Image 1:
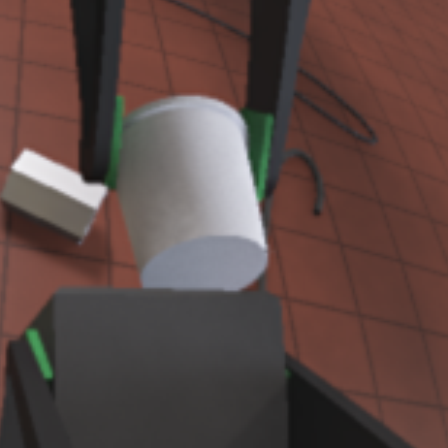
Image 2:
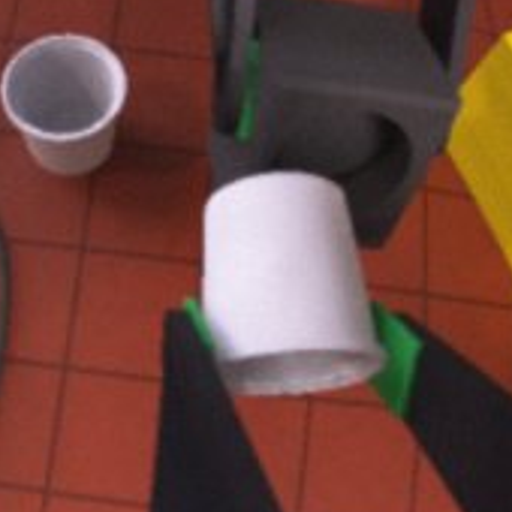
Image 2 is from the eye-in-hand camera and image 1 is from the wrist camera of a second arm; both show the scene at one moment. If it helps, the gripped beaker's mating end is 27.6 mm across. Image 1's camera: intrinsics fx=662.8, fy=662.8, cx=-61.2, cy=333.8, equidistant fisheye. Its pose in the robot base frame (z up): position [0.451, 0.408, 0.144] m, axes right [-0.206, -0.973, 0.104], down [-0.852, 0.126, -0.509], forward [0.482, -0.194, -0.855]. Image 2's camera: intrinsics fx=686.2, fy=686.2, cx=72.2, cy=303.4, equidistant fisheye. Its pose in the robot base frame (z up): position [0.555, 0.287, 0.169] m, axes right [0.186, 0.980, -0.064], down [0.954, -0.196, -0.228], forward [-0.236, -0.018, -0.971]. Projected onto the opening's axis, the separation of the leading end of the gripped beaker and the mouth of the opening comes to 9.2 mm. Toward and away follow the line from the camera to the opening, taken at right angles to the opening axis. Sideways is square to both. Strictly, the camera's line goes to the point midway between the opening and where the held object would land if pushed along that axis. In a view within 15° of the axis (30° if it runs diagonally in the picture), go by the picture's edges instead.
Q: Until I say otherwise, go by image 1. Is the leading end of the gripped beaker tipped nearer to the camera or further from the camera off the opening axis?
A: Nearer
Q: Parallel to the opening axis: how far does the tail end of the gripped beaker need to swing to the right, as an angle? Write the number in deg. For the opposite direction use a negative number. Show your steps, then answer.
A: Leading end at (204, 271)
30 mm back along its center line: (178, 159)
If it were straight, that would be at (190, 140)
The difference has a component of 13.8 px to the left
At about 4.32 px/mm, that's 13.8 / 4.32 = 3.2 mm
Its tail end leans asin(3.2 / 30) = 6° that way, so its leading end points to the right
Answer: +6
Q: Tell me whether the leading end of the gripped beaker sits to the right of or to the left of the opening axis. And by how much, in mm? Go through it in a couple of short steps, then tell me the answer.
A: Leading end at (204, 271), opening at (142, 310)
Gap along the axis ≈ 9.2 mm
Pushed straight in, it lands at (207, 315)
Its miss has a component of 65.4 px to the right
Scale that way ≈ 4.91 px/mm
Offset = 65.4 / 4.91 = 13.3 mm
Answer: Right, 13.3 mm
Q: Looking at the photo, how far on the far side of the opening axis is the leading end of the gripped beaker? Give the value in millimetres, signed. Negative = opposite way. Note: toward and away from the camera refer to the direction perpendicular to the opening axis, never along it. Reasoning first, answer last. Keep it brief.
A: Image 1: leading end at (204, 271), opening at (142, 310)
Image 2: leading end at (275, 207), opening at (341, 168)
Let g be the gap along the axis, d the offset away from image 1's camera, and s the offset to the right in image 1
s ≈ 13.3 mm
In image 1 it looks 7.5 mm out along the axis: 0.98 g - 0.19 d + 0.01 s = 7.5
In image 2 it looks -15.0 mm across the axis (right is positive): -0.81 d - 0.59 s = -15.0
Solving: g = 9.2 mm, d = 8.8 mm
Answer: +8.8
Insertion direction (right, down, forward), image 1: [-0.01, 0.99, -0.16]
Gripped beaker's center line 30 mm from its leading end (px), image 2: (289, 357)
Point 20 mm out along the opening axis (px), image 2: (366, 243)
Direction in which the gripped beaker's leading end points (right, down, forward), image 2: [0.01, -0.95, 0.32]
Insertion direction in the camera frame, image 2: [0.01, -0.82, 0.57]
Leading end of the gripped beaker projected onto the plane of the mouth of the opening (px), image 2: (267, 174)
